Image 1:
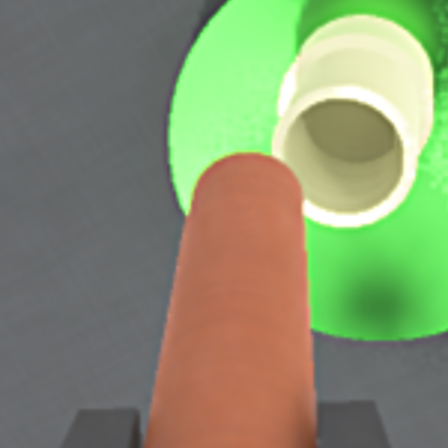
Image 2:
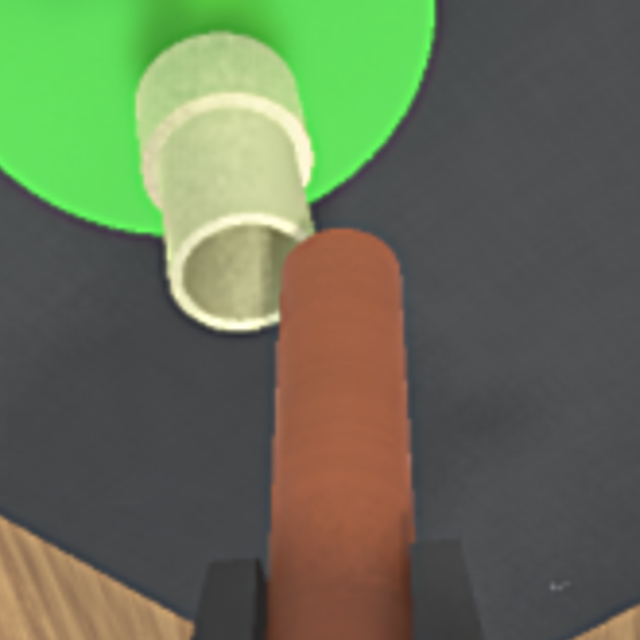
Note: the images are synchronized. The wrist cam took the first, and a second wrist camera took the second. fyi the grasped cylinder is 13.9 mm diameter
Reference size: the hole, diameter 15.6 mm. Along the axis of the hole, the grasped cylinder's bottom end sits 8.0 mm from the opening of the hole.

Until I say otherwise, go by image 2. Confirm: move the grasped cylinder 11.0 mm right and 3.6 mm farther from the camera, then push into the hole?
No. That move goes the wrong way. Swing the grasped cylinder's back end 8° right and 4° farther from the camera, pivoting on its leading end. Move the grasped cylinder 11.0 mm left and 3.6 mm farther from the camera. Then guide it straight in.
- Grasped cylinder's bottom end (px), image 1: [246, 203]
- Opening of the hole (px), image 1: [343, 156]
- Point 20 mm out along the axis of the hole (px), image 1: [327, 217]
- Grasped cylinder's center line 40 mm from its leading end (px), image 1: [233, 412]
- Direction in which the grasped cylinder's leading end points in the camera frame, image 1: [-0.02, -0.26, 0.97]
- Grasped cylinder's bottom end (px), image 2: [340, 277]
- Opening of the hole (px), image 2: [245, 273]
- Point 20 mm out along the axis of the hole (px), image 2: [265, 391]
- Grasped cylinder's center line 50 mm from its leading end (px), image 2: [342, 621]
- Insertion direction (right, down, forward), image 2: [-0.14, -0.76, 0.64]
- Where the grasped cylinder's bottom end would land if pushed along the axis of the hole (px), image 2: [330, 233]
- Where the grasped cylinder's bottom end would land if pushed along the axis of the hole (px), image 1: [257, 180]
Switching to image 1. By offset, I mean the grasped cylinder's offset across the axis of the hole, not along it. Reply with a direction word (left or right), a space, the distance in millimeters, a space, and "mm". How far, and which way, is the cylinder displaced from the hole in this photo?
left 9.1 mm
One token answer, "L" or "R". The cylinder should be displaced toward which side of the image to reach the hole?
R
